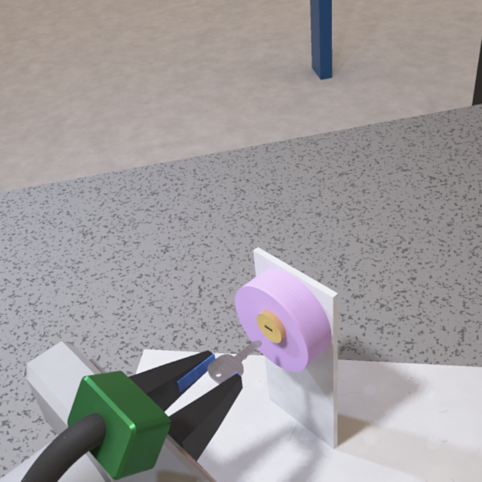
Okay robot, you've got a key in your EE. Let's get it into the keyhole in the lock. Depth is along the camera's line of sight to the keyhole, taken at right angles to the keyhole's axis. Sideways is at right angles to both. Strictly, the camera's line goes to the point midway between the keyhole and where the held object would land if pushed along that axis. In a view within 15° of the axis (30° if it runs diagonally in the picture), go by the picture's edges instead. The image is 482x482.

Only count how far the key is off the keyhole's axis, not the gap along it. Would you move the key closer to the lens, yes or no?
Yes
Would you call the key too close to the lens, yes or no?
No
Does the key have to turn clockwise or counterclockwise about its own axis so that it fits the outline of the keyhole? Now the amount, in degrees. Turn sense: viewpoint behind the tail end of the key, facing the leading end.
Hard to tell from this view: somewhere between 32 degrees clockwise and 14 degrees counterclockwise. A closer look or another angle would help.
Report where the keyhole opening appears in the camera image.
(268,328)
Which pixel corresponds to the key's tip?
(260,341)
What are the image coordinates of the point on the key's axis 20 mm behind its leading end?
(238,359)
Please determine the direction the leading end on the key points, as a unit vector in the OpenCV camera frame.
[0.73, -0.48, 0.49]
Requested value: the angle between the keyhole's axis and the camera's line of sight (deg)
63
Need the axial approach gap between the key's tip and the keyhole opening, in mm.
7.7
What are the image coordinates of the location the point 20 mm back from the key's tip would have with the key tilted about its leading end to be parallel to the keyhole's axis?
(238,359)
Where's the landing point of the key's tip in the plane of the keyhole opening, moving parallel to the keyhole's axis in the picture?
(269,335)
